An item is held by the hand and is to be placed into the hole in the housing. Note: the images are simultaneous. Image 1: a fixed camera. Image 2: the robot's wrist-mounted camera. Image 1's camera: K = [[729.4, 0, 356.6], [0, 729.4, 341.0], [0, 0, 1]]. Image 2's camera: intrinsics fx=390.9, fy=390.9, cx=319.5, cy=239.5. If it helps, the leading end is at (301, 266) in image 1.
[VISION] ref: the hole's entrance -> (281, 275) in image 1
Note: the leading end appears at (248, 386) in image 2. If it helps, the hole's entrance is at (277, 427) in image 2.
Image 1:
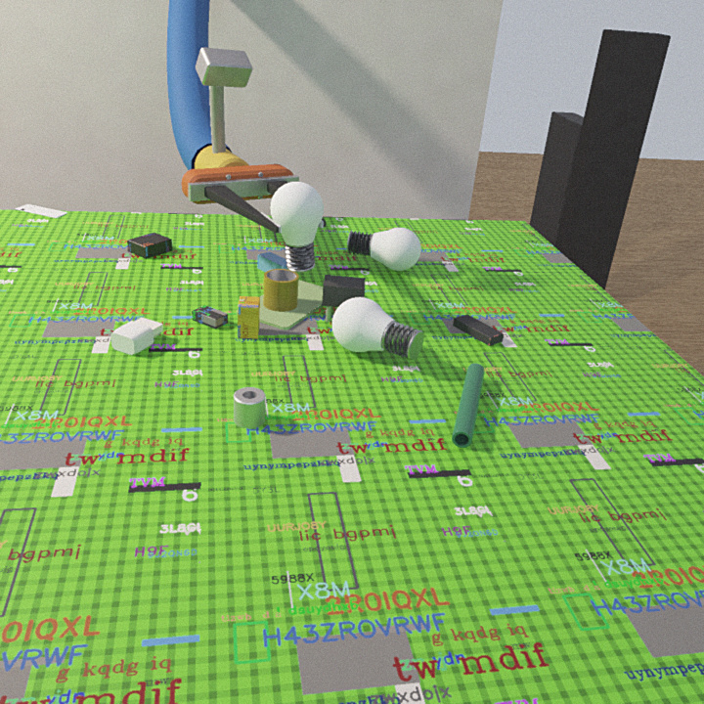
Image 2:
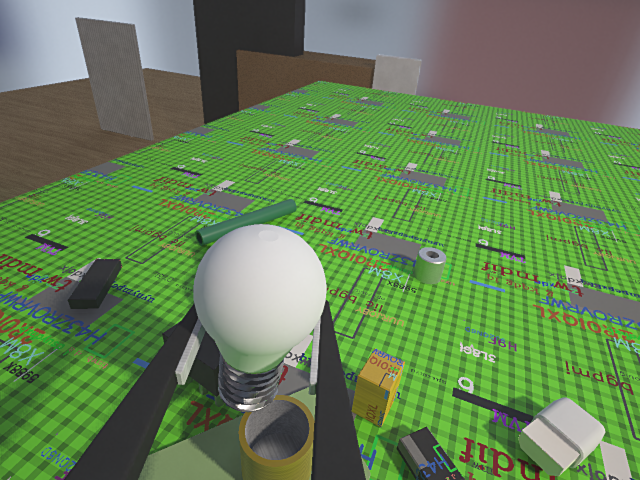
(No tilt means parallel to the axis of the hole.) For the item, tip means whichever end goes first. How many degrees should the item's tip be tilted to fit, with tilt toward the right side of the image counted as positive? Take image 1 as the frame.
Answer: -6°
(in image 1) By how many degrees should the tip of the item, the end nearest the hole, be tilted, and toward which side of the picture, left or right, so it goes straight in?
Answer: 6° to the left
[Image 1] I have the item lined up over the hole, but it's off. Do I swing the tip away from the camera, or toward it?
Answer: Toward the camera.
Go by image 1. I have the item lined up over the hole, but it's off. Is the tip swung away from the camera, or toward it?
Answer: Away from the camera.
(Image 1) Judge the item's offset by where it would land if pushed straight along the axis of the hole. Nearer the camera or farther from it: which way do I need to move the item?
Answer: Farther from it.
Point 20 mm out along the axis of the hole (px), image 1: (282, 254)
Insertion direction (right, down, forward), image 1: [-0.08, 0.88, 0.46]
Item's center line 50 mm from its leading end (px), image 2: (260, 299)
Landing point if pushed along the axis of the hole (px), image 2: (249, 402)
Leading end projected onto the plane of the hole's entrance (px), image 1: (300, 277)
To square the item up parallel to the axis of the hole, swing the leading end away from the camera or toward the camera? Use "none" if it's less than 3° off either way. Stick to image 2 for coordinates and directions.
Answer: none
